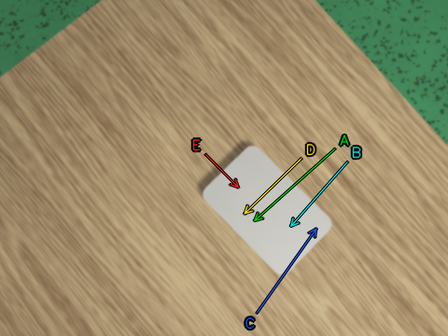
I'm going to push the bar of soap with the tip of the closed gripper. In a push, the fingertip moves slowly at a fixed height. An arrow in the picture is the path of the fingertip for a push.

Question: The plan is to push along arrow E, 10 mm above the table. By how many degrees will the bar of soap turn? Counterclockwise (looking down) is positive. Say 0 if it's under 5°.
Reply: 0
